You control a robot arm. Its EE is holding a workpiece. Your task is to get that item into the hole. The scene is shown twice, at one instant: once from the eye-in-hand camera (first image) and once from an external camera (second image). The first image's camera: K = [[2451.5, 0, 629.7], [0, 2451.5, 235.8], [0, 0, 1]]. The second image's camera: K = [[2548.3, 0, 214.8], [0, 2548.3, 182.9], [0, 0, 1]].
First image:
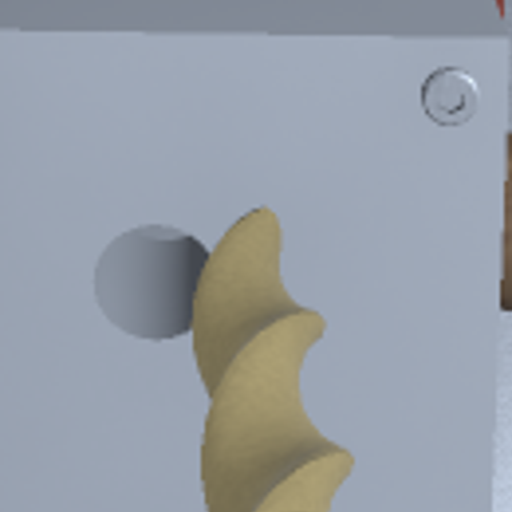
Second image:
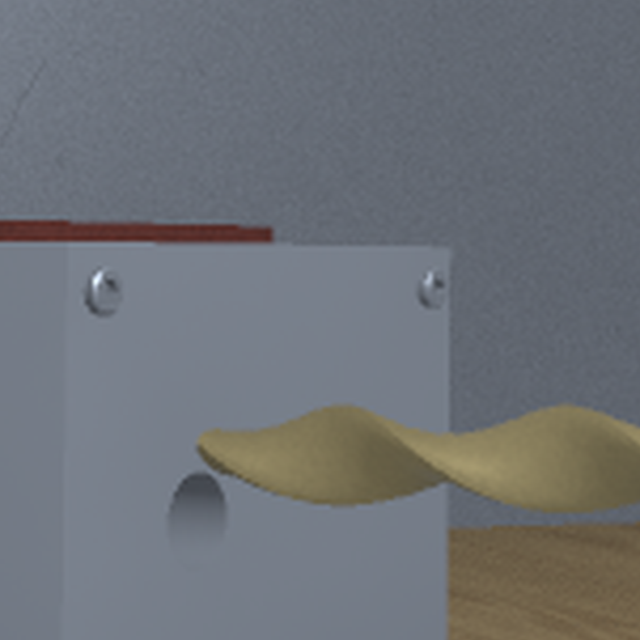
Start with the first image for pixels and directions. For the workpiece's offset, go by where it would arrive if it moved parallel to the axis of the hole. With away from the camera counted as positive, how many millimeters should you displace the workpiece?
4.9 mm
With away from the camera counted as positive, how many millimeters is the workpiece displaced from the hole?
-4.9 mm
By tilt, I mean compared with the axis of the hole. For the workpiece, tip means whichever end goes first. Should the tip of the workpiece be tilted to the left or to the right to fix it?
The tip should be tilted to the right.
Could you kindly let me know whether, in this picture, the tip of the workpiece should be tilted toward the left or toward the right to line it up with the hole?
The tip should be tilted toward the right.
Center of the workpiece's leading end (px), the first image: (250, 264)
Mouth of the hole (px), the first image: (156, 282)
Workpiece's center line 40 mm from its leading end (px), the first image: (274, 441)
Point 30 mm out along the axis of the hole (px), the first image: (144, 408)
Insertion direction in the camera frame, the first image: [-0.15, -0.33, 0.93]
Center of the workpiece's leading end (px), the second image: (226, 452)
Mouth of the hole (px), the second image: (197, 521)
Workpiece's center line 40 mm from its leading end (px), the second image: (532, 458)
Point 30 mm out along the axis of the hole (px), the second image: (414, 541)
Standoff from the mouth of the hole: 7.4 mm
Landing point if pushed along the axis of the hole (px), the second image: (174, 448)
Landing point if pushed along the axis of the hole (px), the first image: (249, 237)
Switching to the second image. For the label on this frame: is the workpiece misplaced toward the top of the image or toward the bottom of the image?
Top
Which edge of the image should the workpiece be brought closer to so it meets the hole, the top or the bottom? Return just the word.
bottom
